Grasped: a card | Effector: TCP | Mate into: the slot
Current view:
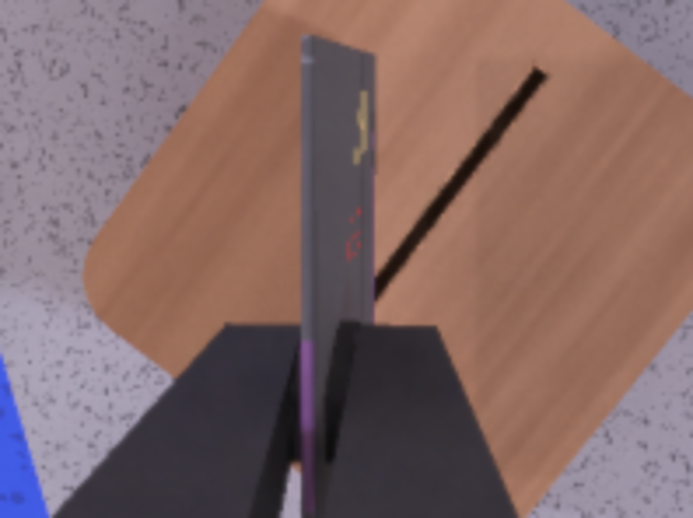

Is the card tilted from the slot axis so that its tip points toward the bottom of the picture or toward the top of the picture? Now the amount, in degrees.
1 degree down
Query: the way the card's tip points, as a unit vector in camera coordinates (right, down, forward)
[0.03, -0.13, 0.99]
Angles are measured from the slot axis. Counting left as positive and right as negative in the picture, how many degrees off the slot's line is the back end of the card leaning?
-4°
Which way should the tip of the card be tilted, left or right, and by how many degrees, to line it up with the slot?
Right, 4 degrees
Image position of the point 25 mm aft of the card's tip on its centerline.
[359, 302]
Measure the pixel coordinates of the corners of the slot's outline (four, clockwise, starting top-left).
[533, 67], [546, 77], [296, 406], [284, 396]
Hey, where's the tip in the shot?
[371, 274]
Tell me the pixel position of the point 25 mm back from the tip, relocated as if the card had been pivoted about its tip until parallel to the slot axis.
[342, 305]
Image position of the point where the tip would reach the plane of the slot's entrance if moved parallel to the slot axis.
[382, 262]
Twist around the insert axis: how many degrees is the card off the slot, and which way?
37°, counterclockwise
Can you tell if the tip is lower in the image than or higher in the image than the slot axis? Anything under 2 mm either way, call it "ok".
lower
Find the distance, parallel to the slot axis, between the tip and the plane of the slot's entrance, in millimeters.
Hard to tell from nearly end-on: roughly 0 to 22 mm. A side view would help.
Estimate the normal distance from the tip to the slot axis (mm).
4.9
